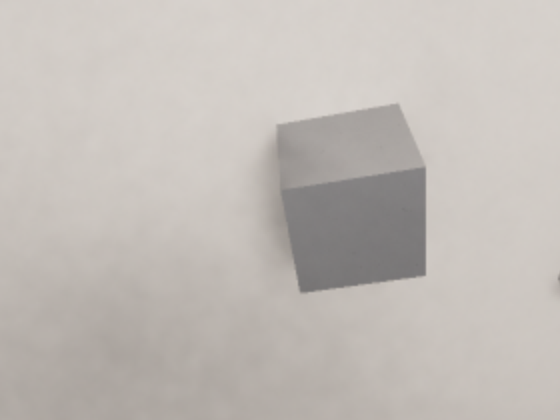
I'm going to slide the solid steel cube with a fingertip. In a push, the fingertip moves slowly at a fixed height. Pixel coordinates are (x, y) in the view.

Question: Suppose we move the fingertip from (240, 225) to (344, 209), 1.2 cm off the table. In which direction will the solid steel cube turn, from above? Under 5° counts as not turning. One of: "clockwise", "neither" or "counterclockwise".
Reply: counterclockwise
